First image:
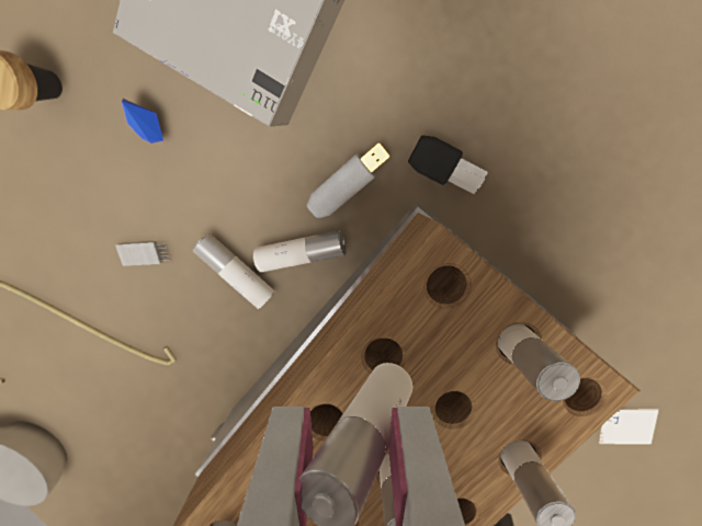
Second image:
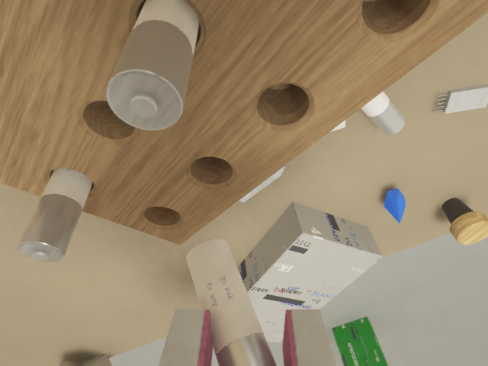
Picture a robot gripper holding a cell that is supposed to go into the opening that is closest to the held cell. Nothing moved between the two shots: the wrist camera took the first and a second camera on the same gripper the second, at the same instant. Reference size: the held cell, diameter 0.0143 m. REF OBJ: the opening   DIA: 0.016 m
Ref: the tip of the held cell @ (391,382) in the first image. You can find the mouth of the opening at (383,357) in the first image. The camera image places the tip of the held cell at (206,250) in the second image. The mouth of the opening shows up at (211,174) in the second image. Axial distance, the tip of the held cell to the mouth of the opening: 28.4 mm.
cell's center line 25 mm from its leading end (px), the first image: (366,428)
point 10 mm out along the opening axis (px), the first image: (386,369)
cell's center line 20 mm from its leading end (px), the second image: (227,308)
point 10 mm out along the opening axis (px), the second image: (209,195)
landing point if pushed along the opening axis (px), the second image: (212,183)
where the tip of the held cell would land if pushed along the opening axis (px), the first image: (384,344)

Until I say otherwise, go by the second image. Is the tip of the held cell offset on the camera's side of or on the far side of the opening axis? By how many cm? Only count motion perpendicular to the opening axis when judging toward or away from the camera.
0.57 cm to the far side

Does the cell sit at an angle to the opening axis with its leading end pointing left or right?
left
